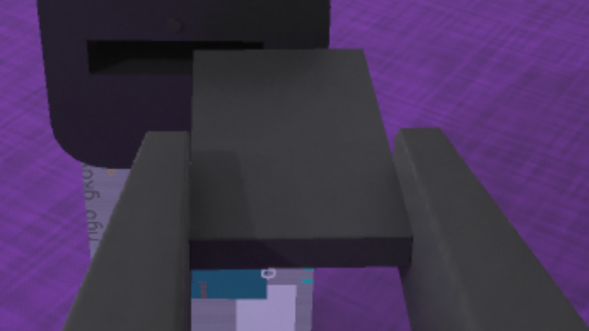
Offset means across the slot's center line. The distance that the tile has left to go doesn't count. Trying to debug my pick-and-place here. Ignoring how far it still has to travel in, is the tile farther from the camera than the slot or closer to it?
Closer

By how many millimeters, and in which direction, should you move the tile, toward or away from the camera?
2 mm away from the camera

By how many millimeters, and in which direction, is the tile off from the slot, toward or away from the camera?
2 mm toward the camera

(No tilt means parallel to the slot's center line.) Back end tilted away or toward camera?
toward

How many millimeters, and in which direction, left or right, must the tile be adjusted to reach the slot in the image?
15 mm, left

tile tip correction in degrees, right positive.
2.3

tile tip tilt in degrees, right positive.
-2.3

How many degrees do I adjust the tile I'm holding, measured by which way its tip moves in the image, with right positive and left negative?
2.3°
